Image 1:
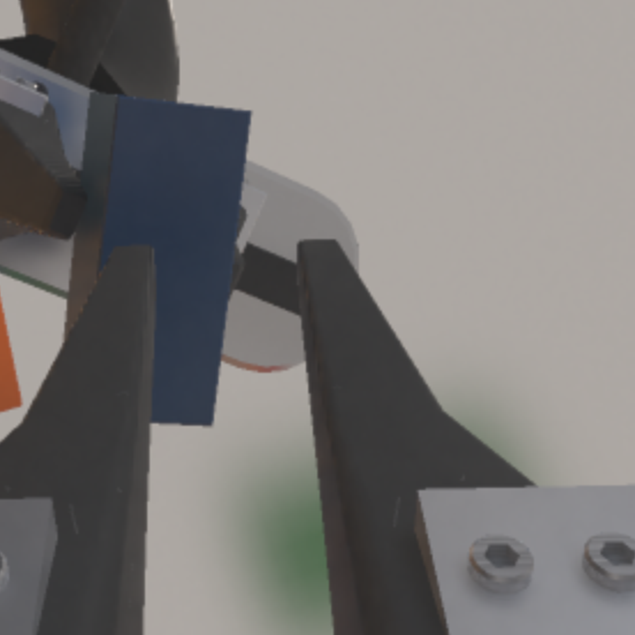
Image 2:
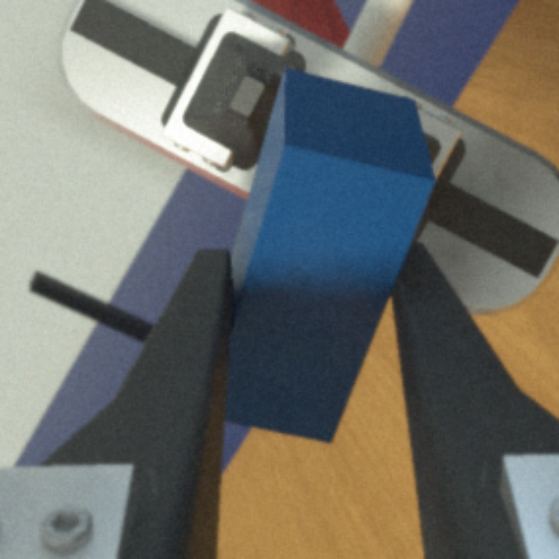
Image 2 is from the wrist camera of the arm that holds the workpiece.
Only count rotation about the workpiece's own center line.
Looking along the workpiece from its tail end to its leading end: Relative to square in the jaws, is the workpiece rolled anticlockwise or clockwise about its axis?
clockwise
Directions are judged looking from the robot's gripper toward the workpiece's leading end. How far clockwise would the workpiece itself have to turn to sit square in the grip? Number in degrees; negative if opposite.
-17
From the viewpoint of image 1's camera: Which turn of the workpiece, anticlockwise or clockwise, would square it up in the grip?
clockwise
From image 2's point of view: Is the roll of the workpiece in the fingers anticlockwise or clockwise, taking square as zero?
clockwise
